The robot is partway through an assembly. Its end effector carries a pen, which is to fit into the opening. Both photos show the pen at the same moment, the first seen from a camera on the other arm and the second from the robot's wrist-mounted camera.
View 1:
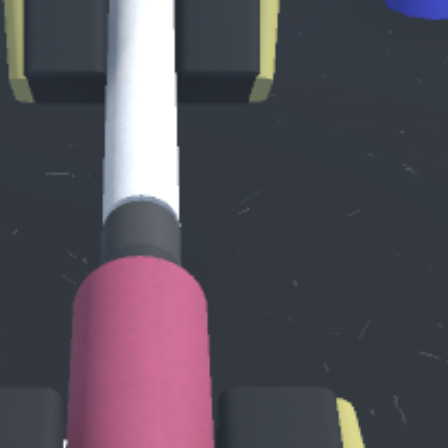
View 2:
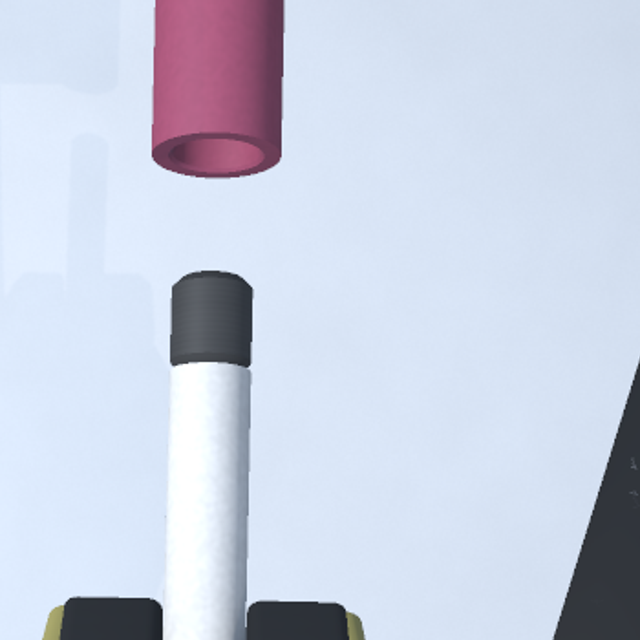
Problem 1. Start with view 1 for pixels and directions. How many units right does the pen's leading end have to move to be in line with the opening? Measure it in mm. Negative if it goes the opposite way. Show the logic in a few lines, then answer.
Leading end at (140, 281), opening at (139, 311)
Gap along the axis ≈ 11.3 mm
Pushed straight in, it lands at (141, 348)
Its miss has a component of 1.0 px right
Scale that way ≈ 10.16 px/mm
Offset = 1.0 / 10.16 = 0.1 mm
Final answer: -0.1

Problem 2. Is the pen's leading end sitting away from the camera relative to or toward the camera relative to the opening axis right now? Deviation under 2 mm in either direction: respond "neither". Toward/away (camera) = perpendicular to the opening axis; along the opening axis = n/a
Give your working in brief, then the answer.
View 1: leading end at (140, 281), opening at (139, 311)
View 2: leading end at (212, 280), opening at (216, 156)
Let g be the gap along the axis, d the offset away from view 1's camera, and s the offset to the right in view 1
s ≈ 0.1 mm
In view 1 it looks 3.1 mm out along the axis: 0.6 g - 0.8 d = 3.1
In view 2 it looks 12.2 mm out along the axis: 0.94 g + 0.34 d = 12.2
Solving: g = 11.3 mm, d = 4.6 mm
Final answer: Away

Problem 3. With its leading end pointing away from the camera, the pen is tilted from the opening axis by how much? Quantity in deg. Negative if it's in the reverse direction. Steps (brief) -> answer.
Leading end at (140, 281)
50 mm back along its center line: (141, 38)
If it were straight, that would be at (140, 52)
The difference has a component of 13.7 px toward the camera
At about 7.17 px/mm, that's 13.7 / 7.17 = 1.9 mm
Its back end leans asin(1.9 / 50) = 2° that way, so its leading end points away from the camera
Final answer: +2
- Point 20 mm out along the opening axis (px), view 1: (139, 198)
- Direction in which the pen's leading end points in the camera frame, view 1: [-0.01, 0.69, -0.73]
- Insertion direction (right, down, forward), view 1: [-0.01, 0.66, -0.75]
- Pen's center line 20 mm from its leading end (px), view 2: (208, 471)
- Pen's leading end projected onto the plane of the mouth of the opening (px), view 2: (214, 172)

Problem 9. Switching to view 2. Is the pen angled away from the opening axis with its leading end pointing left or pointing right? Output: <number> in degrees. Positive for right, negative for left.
0

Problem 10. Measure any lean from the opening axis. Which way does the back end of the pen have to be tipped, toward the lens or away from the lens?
Away from the lens
